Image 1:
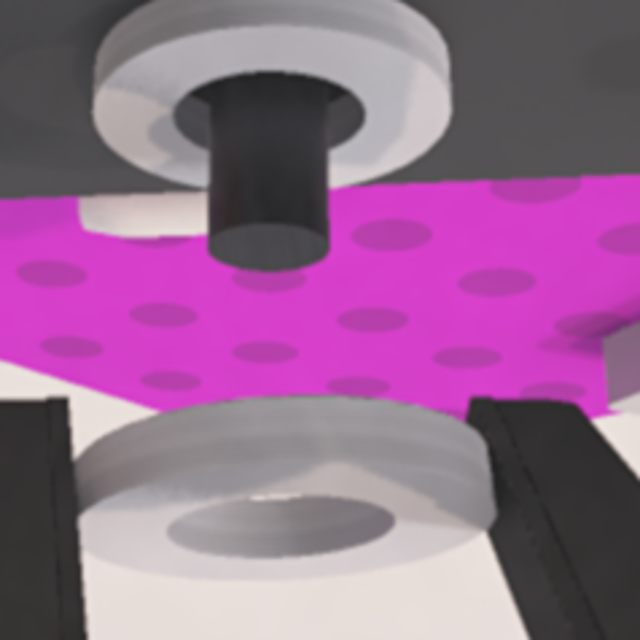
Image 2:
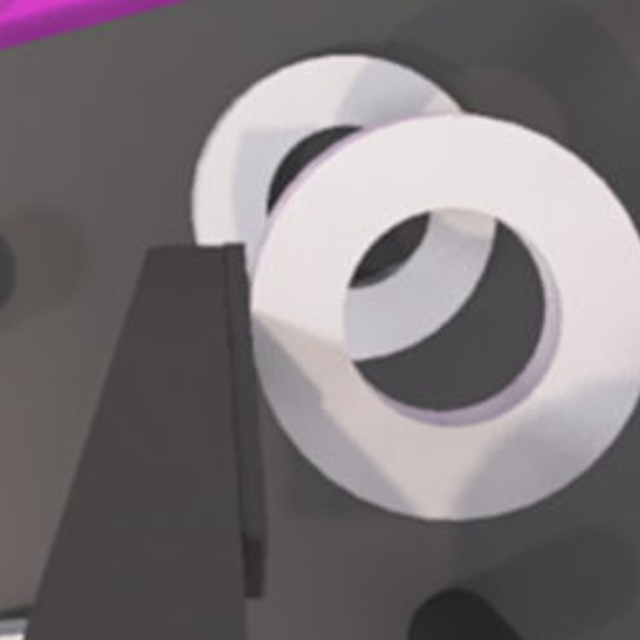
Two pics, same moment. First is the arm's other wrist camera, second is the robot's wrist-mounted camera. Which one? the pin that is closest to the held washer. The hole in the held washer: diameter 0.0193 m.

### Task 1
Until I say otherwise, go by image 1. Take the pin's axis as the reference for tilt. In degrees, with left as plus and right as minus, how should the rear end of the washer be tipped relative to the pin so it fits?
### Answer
+5°
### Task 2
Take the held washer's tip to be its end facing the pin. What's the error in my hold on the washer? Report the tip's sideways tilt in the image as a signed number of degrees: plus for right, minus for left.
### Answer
-5°
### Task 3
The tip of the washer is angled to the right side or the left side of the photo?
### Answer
It is angled to the left side.
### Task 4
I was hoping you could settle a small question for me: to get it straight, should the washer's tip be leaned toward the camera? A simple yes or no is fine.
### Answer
Yes
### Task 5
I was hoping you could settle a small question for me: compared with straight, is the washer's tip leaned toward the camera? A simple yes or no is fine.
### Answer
No
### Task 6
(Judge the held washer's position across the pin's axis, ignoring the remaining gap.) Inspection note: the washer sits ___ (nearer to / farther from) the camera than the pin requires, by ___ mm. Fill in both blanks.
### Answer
Nearer to, 7.0 mm
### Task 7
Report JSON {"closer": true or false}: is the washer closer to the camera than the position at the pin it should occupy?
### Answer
{"closer": true}
